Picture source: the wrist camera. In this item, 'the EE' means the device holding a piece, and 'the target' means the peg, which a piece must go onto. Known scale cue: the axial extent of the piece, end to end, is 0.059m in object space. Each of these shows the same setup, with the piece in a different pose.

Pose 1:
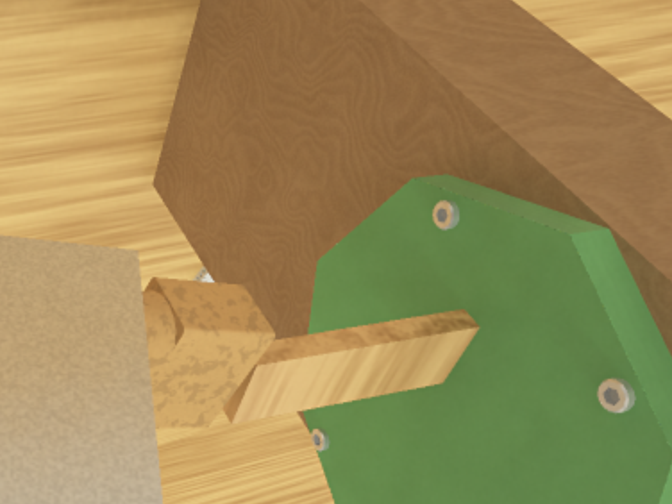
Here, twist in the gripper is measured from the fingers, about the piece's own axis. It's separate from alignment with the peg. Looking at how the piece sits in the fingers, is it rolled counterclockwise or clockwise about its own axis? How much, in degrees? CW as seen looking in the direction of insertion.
0°

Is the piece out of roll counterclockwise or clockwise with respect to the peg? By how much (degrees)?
0°

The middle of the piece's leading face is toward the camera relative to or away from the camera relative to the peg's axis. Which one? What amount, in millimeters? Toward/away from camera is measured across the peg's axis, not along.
Toward, 5.6 mm

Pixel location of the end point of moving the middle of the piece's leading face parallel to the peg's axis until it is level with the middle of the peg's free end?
[247, 354]

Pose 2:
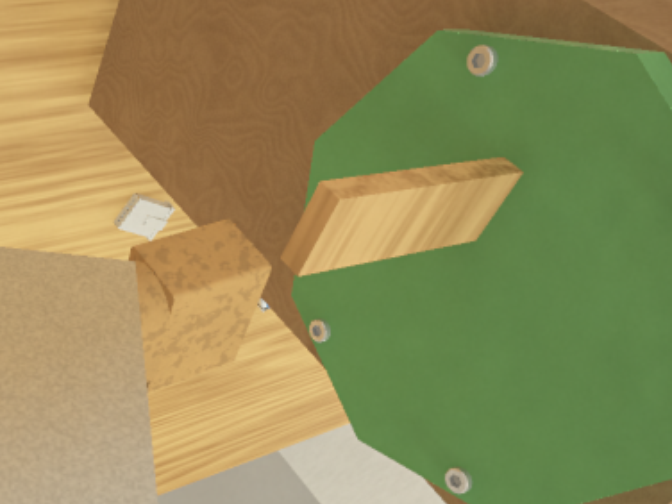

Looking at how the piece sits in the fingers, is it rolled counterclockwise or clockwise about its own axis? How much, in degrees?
Clockwise, 2°

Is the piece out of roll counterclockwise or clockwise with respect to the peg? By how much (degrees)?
Clockwise, 1°

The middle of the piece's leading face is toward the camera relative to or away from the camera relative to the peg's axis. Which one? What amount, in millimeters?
Away, 10.0 mm

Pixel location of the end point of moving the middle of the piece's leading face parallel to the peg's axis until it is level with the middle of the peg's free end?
[275, 283]

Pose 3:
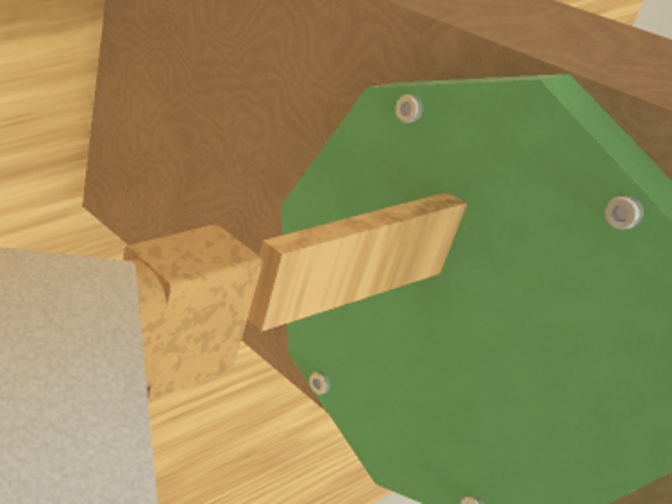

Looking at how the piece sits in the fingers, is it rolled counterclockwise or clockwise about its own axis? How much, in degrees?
Counterclockwise, 8°

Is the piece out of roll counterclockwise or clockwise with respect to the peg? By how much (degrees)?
Clockwise, 1°

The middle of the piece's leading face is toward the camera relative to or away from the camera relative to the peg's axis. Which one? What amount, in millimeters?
Toward, 0.2 mm

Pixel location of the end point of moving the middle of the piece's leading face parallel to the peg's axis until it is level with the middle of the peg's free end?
[263, 287]

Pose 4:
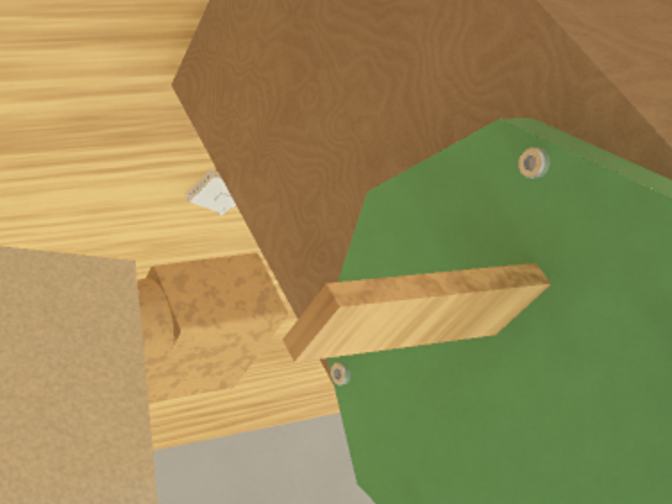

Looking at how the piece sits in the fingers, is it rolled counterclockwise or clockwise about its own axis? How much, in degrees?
Clockwise, 12°

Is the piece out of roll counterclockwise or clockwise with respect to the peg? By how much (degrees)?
Clockwise, 3°

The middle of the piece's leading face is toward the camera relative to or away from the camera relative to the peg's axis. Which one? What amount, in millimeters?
Away, 0.9 mm

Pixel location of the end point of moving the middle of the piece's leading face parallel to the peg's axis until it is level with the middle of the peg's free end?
[305, 316]

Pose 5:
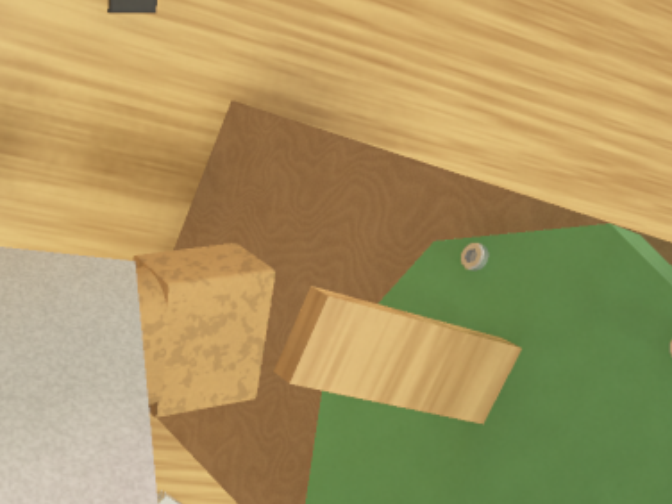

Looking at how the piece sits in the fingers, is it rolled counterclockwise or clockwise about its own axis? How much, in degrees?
Counterclockwise, 19°

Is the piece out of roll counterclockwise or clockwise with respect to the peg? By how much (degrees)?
Clockwise, 4°

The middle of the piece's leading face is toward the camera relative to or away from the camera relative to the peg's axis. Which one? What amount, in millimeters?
Away, 2.0 mm

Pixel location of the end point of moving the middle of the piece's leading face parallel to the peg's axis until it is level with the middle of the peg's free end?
[293, 332]

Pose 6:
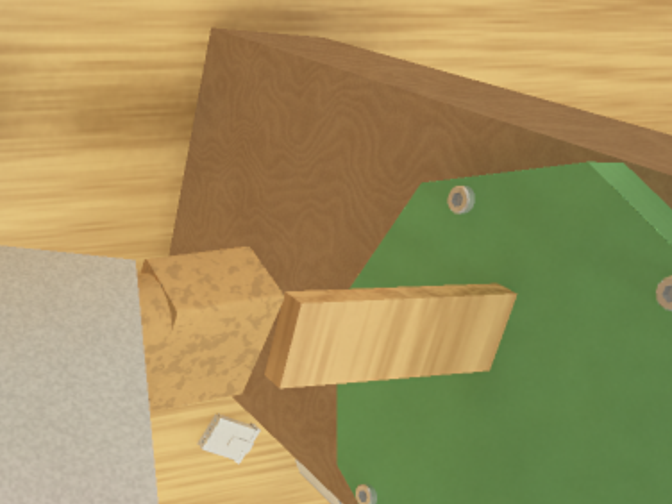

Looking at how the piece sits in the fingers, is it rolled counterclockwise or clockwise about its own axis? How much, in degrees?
0°

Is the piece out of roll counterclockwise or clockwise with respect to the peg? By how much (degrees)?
Clockwise, 19°

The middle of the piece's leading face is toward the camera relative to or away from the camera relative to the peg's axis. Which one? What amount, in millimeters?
Toward, 2.0 mm

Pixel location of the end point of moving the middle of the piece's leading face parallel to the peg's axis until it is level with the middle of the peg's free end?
[288, 320]

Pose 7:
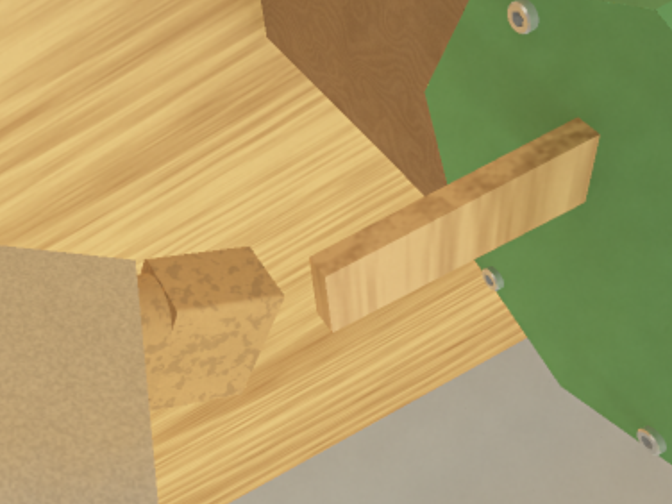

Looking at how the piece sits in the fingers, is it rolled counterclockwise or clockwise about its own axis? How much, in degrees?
0°

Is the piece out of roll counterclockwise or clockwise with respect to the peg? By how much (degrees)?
0°

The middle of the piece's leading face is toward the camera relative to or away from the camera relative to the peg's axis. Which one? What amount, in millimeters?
Toward, 0.7 mm

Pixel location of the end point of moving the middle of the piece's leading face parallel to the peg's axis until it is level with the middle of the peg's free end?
[316, 285]

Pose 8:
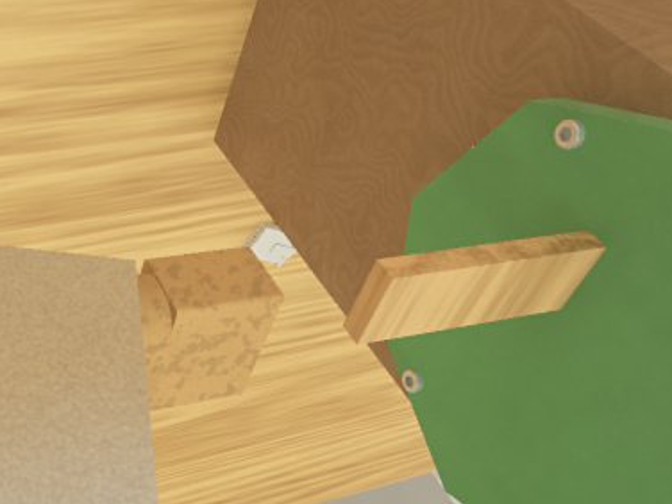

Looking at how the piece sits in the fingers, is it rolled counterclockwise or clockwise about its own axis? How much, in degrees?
0°

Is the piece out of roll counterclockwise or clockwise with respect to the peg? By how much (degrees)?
0°

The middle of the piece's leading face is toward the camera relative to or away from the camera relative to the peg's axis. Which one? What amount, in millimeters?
0.0 mm

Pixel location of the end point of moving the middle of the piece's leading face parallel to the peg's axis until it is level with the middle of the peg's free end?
[366, 303]
